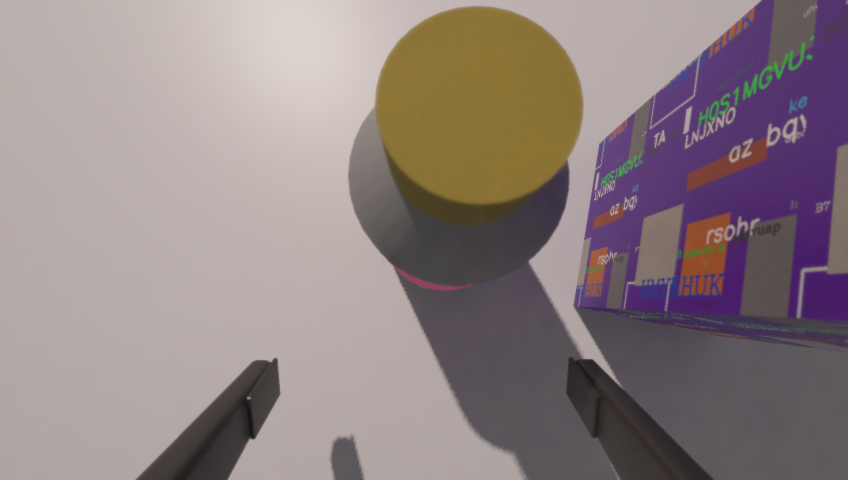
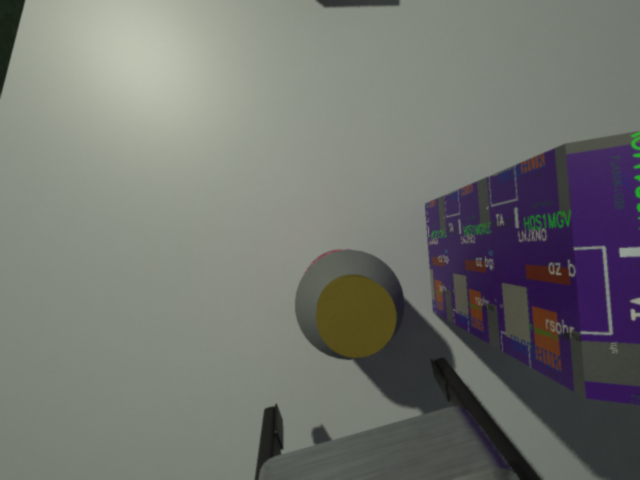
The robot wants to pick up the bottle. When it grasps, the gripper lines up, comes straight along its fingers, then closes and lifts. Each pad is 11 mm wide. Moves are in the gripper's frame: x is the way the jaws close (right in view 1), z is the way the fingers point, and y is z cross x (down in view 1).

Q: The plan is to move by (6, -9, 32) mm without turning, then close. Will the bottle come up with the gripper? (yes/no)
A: no

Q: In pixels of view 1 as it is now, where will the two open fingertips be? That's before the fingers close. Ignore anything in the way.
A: (325, 302) and (557, 301)

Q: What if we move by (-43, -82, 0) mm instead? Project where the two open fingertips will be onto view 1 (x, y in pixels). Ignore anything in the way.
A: (74, 62) and (411, 61)

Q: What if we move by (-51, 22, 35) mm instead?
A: (173, 382) and (392, 381)

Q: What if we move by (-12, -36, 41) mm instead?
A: (273, 223) and (502, 222)

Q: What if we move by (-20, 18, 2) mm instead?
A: (216, 429) and (491, 428)
